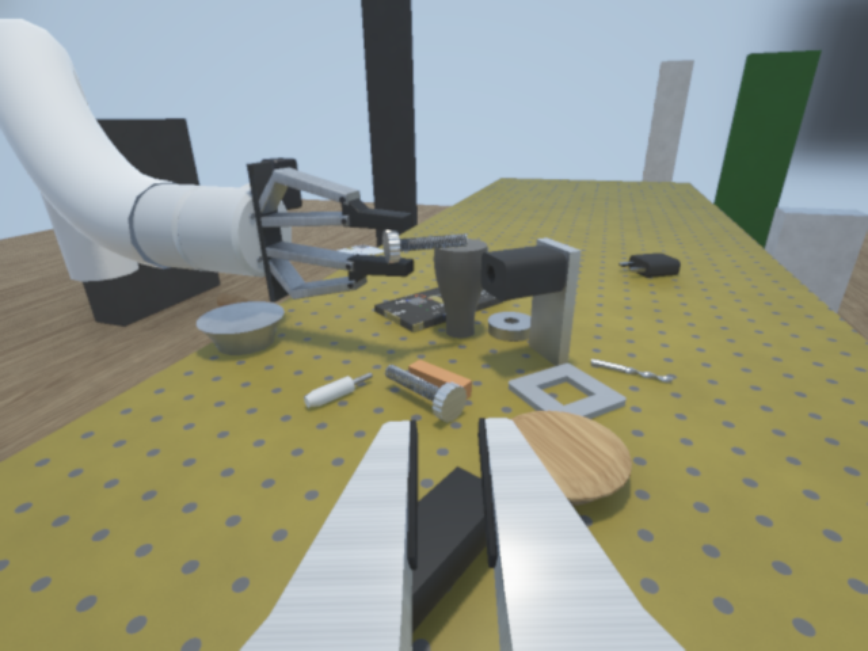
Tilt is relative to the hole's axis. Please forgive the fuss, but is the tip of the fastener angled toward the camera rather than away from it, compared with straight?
Yes
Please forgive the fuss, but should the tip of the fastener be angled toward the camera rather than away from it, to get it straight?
No
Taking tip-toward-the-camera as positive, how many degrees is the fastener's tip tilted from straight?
3 degrees
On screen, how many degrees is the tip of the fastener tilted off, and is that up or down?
2°, down
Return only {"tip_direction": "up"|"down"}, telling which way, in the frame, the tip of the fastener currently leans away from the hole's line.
{"tip_direction": "down"}
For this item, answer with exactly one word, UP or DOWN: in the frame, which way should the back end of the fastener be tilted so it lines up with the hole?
DOWN
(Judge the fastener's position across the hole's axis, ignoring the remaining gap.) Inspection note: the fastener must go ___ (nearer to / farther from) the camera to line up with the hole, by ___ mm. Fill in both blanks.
Nearer to, 29.9 mm
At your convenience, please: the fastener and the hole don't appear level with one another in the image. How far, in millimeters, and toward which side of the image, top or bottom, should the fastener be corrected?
Toward the bottom, 26.3 mm
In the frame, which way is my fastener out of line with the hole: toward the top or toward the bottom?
top
